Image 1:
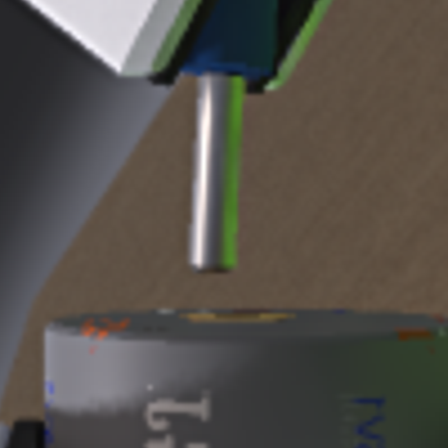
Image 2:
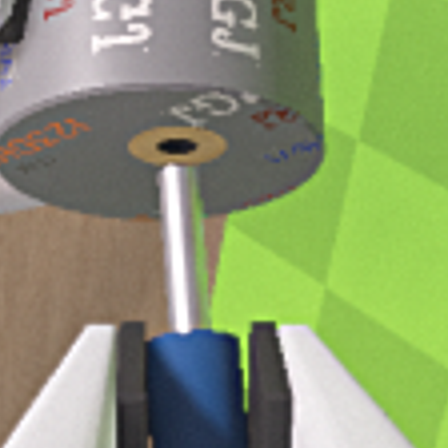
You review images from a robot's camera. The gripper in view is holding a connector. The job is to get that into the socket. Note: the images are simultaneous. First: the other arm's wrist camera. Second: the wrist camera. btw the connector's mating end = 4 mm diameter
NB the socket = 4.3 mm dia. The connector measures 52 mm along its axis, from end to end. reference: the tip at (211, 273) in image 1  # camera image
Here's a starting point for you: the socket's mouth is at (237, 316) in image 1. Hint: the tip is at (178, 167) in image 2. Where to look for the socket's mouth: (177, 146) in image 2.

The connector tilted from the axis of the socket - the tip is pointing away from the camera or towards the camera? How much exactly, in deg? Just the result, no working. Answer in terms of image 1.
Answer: 2° towards

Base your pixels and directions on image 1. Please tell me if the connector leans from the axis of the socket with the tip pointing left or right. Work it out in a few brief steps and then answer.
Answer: Tip at (211, 273)
20 mm back along its center line: (223, 48)
If it were straight, that would be at (211, 47)
The difference has a component of 11.9 px right
At about 11.23 px/mm, that's 11.9 / 11.23 = 1.1 mm
Its rear end leans asin(1.1 / 20) = 3° that way, so its tip points left
Final answer: left

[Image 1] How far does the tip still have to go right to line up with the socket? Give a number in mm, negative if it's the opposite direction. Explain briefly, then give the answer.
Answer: Tip at (211, 273), socket at (237, 316)
Gap along the axis ≈ 3.7 mm
Pushed straight in, it lands at (211, 315)
Its miss has a component of 25.9 px left
Scale that way ≈ 11.43 px/mm
Offset = 25.9 / 11.43 = 2.3 mm
Final answer: +2.3

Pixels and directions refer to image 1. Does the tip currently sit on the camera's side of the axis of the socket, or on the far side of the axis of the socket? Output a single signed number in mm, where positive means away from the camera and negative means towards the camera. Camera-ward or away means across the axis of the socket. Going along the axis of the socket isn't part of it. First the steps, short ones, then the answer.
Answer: Image 1: tip at (211, 273), socket at (237, 316)
Image 2: tip at (178, 167), socket at (177, 146)
Let g be the gap along the axis, d the offset away from image 1's camera, and s the offset to the right in image 1
s ≈ -2.3 mm
In image 1 it looks 3.8 mm out along the axis: 1.0 g + 0.06 d = 3.8
In image 2 it looks 0.0 mm across the axis (right is positive): 0.75 d + 0.66 s = 0.0
Solving: g = 3.7 mm, d = 2.0 mm
Final answer: +2.0
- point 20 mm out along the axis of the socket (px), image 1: (237, 87)
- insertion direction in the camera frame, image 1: [0.00, 1.00, -0.04]
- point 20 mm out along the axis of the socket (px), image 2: (179, 334)
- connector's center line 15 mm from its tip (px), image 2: (189, 312)
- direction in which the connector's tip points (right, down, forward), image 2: [-0.06, -0.92, 0.40]
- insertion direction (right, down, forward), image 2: [0.00, -0.91, 0.41]
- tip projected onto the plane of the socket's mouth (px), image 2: (177, 133)

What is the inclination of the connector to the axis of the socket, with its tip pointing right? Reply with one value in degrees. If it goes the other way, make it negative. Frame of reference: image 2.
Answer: -4

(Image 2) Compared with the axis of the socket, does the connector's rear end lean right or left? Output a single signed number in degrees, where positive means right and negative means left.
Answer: +4
